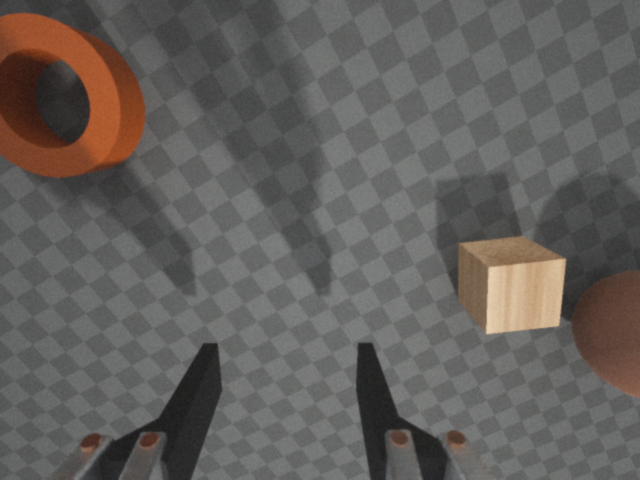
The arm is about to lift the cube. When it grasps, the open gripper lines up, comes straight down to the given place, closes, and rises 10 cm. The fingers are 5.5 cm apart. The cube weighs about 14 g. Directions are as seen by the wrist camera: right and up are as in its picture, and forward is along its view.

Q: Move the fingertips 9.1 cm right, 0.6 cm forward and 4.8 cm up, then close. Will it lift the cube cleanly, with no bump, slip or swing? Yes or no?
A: Yes
